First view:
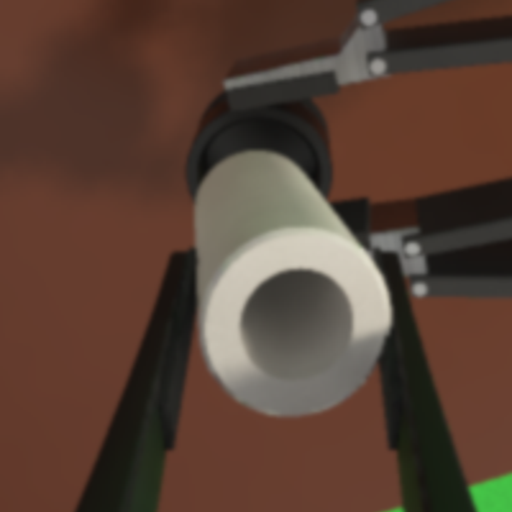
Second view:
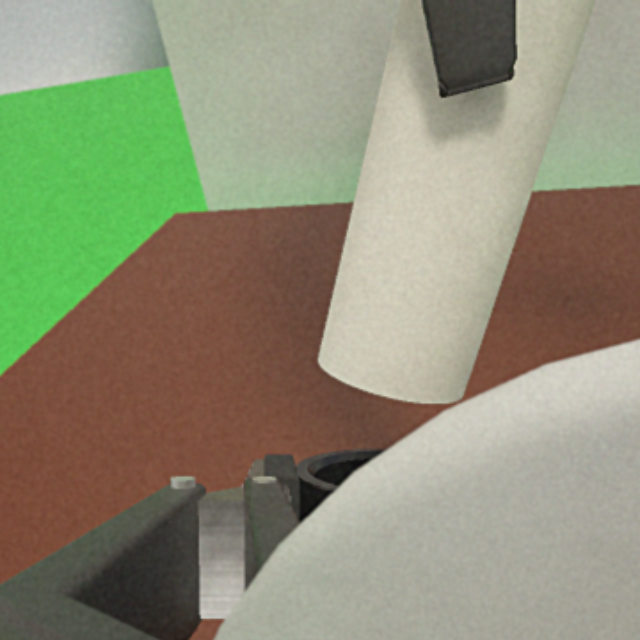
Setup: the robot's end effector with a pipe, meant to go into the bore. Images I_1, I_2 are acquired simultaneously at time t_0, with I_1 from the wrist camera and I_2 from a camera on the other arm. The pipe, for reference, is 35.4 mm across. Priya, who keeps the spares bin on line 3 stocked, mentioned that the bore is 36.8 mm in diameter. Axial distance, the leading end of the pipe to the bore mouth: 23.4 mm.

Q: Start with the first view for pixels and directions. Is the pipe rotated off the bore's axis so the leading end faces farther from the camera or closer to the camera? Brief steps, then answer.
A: Leading end at (255, 210)
50 mm back along its center line: (275, 264)
If it were straight, that would be at (242, 314)
The difference has a component of 47.7 px closer to the camera
At about 3.82 px/mm, that's 47.7 / 3.82 = 12.5 mm
Its back end leans asin(12.5 / 50) = 14° that way, so its leading end points farther from the camera
Final answer: farther
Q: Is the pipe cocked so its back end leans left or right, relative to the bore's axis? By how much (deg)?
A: 7 degrees right
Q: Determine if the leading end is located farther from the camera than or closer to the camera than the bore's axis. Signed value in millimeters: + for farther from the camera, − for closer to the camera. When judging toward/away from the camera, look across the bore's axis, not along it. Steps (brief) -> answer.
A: The first view: leading end at (255, 210), bore at (259, 175)
The second view: leading end at (390, 374), bore at (388, 469)
Let g be the gap along the axis, d the offset away from the first view's camera, and s the offset to the right in the first view
s ≈ 0.2 mm
In the first view it looks 10.3 mm out along the axis: 0.43 g + 0.9 d = 10.3
In the second view it looks 22.6 mm out along the axis: 0.97 g + 0.04 d - 0.25 s = 22.6
Solving: g = 23.3 mm, d = 0.3 mm
Final answer: 0.3
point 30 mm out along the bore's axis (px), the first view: (253, 220)
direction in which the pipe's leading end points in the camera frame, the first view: [-0.15, -0.07, 0.99]
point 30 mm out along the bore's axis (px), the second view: (392, 346)
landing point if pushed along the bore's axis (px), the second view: (386, 469)
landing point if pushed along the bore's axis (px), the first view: (259, 176)
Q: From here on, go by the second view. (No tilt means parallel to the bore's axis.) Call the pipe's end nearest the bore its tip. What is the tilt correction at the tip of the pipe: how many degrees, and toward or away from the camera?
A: 9° toward the camera
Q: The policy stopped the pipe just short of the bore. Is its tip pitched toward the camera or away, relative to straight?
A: Its tip is pitched away from the camera.
